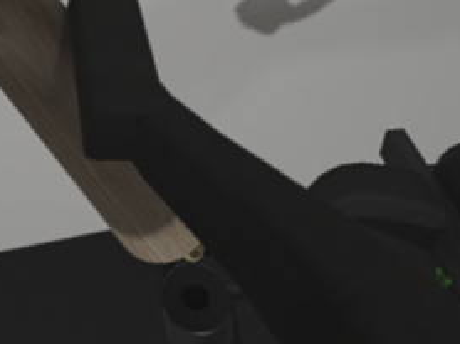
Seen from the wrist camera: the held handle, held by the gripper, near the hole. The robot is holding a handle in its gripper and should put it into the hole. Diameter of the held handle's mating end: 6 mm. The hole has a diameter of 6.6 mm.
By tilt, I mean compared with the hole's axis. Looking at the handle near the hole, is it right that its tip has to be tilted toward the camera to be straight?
Yes
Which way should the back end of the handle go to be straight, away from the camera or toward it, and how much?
Away from the camera, 2 degrees.
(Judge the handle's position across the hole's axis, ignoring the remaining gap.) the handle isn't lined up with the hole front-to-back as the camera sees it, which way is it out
back, away from the camera
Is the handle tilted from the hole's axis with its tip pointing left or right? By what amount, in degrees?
17 deg right
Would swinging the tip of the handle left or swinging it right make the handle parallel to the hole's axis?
Left
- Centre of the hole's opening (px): (195, 296)
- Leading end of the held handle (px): (191, 249)
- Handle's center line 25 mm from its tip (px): (149, 195)
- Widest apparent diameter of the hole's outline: 30 px
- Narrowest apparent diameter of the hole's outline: 26 px
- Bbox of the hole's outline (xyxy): [181, 282, 209, 310]
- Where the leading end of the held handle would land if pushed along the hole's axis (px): (196, 291)
